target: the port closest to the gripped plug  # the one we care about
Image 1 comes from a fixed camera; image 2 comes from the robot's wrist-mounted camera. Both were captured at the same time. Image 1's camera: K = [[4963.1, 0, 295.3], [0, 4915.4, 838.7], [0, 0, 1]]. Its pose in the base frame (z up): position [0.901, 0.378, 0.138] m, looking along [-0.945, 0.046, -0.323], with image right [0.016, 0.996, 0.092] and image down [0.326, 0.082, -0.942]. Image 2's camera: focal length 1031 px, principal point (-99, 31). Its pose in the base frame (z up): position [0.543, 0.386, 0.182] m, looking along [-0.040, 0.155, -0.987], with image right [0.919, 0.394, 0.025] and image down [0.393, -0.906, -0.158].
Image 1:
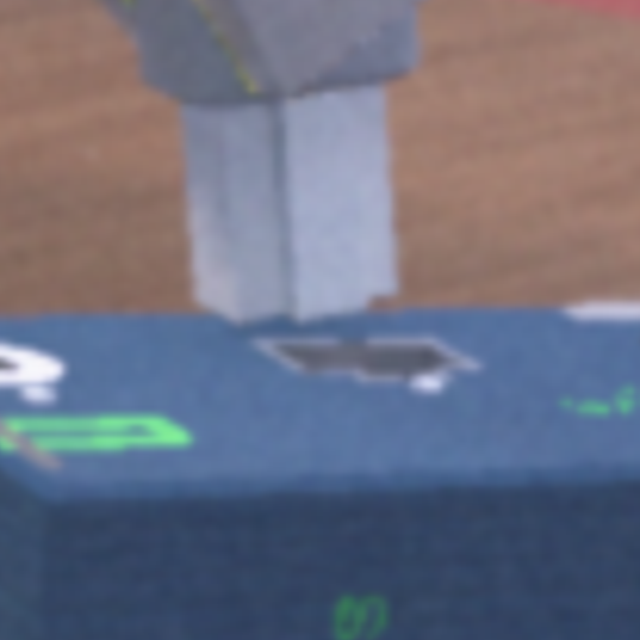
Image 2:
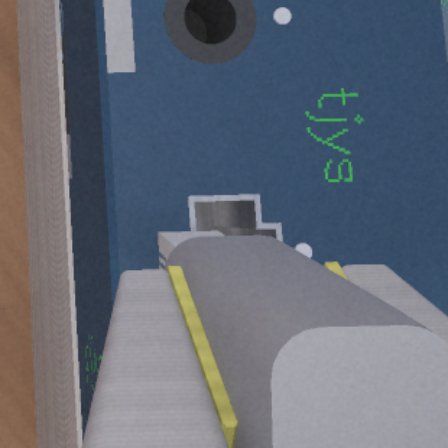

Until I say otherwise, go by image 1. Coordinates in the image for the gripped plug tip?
(296, 300)

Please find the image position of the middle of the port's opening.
(368, 356)

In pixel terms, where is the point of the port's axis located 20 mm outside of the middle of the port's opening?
(398, 57)

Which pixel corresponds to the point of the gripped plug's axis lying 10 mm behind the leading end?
(286, 154)

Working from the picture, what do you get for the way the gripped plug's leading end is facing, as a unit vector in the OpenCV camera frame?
[0.07, 0.93, 0.35]

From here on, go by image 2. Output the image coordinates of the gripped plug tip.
(189, 283)

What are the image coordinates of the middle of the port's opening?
(228, 254)

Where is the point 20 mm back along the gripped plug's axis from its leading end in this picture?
(247, 337)

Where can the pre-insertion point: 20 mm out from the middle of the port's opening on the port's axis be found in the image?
(299, 266)

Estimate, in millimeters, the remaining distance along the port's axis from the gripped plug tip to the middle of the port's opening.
2.5 mm

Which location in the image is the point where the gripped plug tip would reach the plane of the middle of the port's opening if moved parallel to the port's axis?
(182, 281)

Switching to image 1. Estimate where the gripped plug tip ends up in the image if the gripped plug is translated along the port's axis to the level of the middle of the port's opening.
(293, 337)

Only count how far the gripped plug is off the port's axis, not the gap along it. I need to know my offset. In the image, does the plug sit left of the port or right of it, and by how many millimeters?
Left of it, 5.0 mm

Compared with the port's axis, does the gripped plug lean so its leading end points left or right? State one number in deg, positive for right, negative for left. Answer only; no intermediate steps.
9

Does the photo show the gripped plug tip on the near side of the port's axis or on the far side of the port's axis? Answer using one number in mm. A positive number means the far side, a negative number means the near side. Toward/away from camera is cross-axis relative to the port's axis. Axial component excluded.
3.5

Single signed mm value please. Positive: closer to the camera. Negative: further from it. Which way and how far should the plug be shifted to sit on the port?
3.5

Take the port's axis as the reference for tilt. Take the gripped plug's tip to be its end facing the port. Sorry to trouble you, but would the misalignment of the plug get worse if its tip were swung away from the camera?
Yes

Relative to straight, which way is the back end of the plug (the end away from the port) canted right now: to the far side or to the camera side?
Camera side

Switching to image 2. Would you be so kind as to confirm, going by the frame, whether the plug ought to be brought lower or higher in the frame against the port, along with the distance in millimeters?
Higher, 4.1 mm

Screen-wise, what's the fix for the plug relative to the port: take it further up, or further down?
Take it further up on the screen.
